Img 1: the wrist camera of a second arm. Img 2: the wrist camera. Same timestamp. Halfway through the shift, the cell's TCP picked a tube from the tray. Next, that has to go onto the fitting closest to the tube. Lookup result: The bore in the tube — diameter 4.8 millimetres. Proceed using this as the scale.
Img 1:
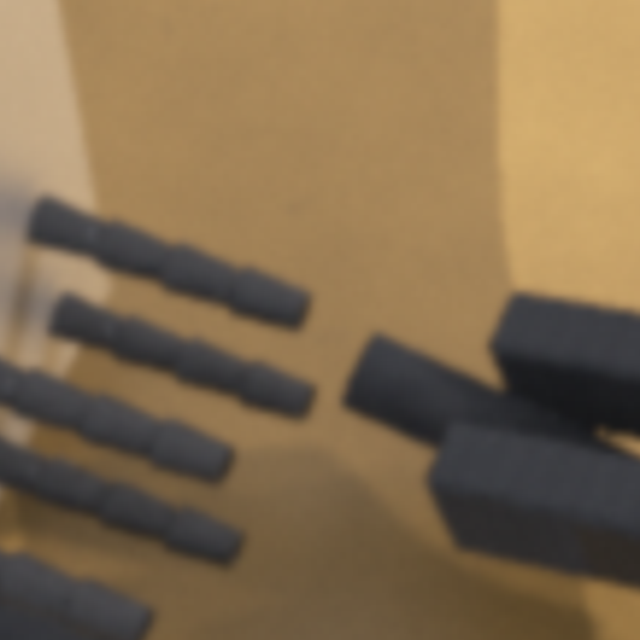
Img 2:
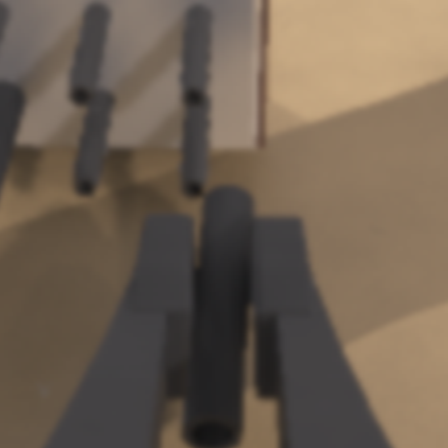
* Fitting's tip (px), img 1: (309, 404)
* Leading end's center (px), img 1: (357, 368)
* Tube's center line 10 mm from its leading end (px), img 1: (463, 418)
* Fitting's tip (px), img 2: (193, 189)
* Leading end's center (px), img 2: (228, 202)
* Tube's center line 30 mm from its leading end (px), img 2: (216, 375)
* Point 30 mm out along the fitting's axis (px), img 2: (184, 336)
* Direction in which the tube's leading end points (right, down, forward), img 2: [0.03, -0.60, 0.80]
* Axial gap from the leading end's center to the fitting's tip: 2.3 mm
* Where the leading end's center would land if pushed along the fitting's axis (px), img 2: (228, 192)
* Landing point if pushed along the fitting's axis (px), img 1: (332, 359)

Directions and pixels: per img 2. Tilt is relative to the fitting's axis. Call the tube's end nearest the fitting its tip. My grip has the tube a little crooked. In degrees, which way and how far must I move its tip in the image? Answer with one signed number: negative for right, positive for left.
2.1°

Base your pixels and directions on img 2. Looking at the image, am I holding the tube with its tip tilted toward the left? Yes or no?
No

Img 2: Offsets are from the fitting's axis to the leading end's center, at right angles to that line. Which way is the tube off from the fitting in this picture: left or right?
right

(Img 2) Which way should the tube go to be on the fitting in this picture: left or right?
left

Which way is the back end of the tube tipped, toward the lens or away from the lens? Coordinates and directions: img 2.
Away from the lens
